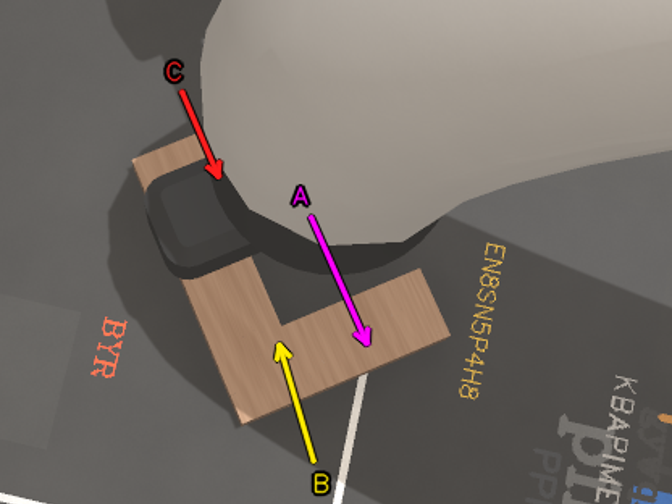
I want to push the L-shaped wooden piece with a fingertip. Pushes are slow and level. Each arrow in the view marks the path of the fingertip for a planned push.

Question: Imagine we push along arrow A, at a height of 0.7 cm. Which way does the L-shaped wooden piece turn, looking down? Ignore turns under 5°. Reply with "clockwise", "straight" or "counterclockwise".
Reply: clockwise
